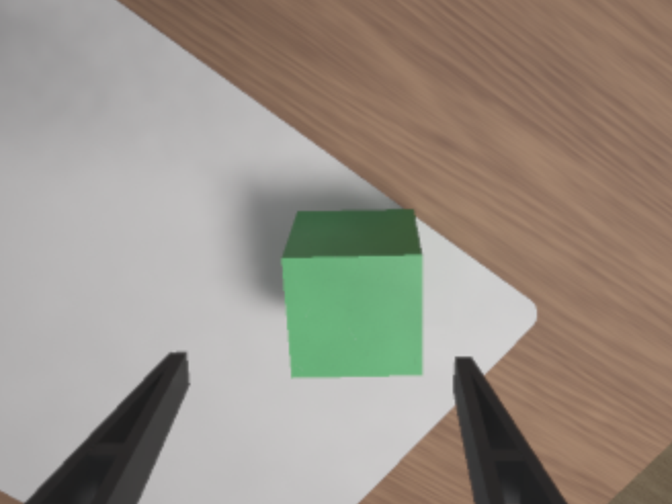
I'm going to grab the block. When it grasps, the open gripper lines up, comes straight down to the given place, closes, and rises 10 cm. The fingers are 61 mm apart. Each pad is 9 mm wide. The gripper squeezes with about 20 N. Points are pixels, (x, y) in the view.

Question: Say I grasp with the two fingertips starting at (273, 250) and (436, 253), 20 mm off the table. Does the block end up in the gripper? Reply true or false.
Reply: true
